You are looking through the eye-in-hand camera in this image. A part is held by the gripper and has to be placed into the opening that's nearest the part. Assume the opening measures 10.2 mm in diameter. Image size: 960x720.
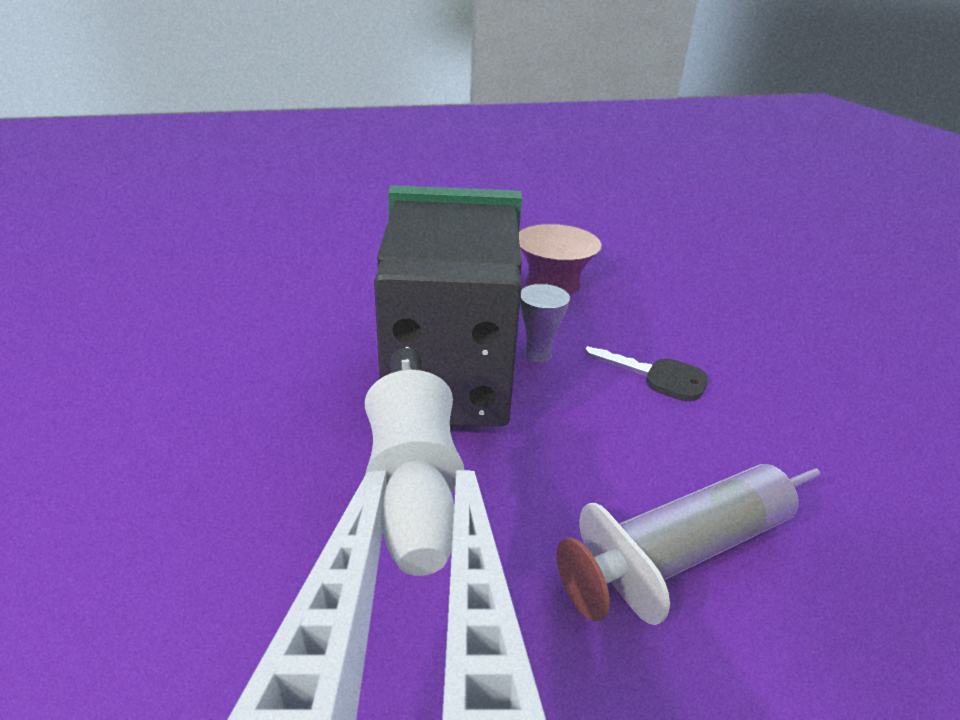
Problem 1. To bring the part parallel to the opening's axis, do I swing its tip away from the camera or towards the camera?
Away

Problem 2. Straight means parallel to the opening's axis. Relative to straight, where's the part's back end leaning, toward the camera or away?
It's leaning away from the camera.

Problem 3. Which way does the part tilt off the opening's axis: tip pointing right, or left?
Left

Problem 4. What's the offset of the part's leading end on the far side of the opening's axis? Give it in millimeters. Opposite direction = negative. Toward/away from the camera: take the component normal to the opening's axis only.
-3.7

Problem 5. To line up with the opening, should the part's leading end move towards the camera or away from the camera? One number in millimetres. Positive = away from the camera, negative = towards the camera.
3.7

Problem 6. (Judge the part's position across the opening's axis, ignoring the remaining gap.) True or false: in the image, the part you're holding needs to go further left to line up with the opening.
True

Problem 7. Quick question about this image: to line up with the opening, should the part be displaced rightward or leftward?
It should be displaced leftward.
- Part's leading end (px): x=405, y=359
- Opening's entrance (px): x=406, y=330
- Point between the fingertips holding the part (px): x=421, y=482
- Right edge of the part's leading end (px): x=419, y=360
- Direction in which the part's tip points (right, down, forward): [-0.14, -0.64, 0.76]
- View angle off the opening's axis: 32°
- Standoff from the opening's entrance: 22.7 mm
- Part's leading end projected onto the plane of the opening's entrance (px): x=411, y=322
